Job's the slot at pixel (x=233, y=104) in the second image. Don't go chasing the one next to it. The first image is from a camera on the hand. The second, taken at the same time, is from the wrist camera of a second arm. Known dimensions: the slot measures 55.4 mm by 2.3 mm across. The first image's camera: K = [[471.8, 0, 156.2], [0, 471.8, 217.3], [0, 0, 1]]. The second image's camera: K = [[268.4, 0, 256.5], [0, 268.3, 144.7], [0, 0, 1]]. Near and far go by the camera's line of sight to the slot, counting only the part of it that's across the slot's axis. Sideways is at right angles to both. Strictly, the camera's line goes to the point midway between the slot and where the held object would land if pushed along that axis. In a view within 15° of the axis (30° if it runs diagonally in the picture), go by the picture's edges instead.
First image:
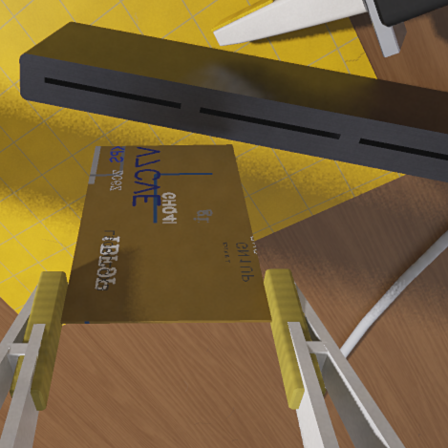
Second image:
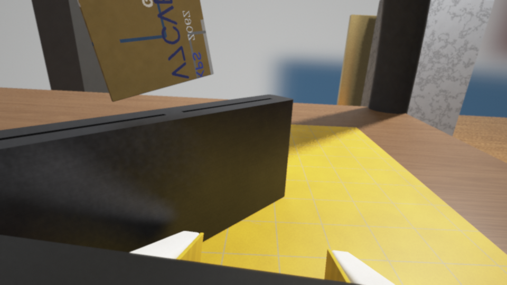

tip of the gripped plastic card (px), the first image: (163, 146)
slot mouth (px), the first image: (112, 92)
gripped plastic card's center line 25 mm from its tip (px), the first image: (164, 183)
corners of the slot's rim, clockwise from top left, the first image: (44, 77), (181, 103), (180, 108), (44, 82)
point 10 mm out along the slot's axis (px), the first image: (106, 101)
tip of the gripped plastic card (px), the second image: (171, 85)
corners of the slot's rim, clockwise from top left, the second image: (181, 111), (269, 98), (272, 98), (184, 112)
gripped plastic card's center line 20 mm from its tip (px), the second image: (159, 37)
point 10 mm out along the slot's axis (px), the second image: (233, 83)
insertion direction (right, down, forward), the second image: [-0.04, 0.94, 0.34]
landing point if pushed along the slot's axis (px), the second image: (172, 104)
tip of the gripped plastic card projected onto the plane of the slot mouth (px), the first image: (166, 137)
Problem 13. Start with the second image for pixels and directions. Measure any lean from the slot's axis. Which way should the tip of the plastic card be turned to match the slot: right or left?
Left
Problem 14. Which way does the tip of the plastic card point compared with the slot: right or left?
Right
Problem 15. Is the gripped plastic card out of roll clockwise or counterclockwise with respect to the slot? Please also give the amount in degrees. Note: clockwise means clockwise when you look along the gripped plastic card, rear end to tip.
9° counterclockwise
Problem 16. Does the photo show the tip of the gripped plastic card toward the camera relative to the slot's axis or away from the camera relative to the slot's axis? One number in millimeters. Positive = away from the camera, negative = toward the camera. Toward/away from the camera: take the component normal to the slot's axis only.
-2
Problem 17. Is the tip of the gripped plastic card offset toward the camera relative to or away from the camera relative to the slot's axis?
toward
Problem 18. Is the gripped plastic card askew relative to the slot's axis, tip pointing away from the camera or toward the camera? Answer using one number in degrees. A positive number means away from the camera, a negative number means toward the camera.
1
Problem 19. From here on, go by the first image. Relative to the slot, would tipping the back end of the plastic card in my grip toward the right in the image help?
No
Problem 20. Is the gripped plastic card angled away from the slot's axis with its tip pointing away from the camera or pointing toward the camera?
toward
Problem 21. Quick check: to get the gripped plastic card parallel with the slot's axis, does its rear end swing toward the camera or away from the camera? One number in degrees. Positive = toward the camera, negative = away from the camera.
3
